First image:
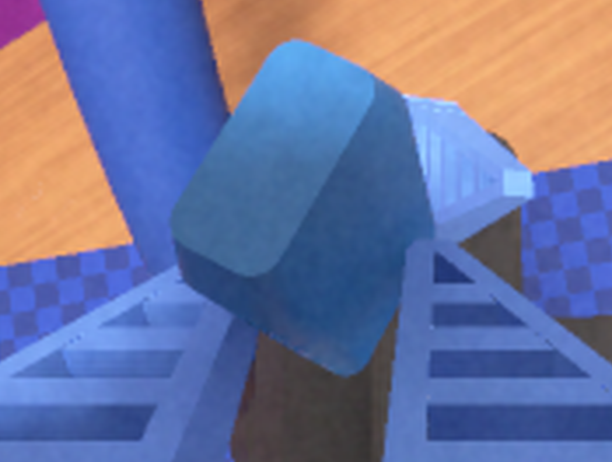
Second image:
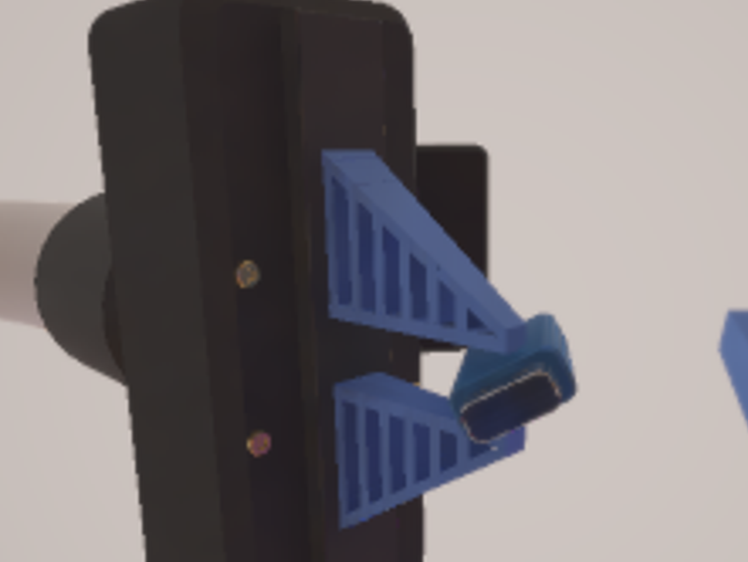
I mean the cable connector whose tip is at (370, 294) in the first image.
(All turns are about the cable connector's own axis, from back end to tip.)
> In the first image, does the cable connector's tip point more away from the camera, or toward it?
away
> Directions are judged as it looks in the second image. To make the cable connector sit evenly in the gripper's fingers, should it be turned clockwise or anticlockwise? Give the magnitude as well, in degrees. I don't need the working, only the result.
clockwise, 27.3°
